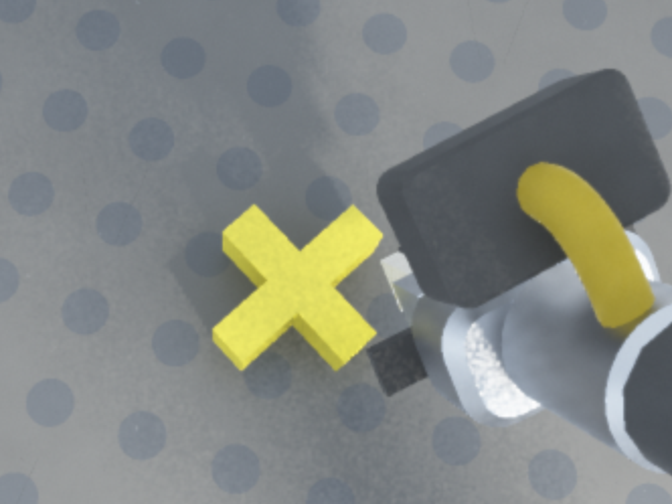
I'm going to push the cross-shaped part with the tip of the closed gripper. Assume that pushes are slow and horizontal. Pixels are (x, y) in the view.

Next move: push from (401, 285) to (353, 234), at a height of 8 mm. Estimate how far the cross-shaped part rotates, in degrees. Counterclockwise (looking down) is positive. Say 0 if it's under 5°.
18
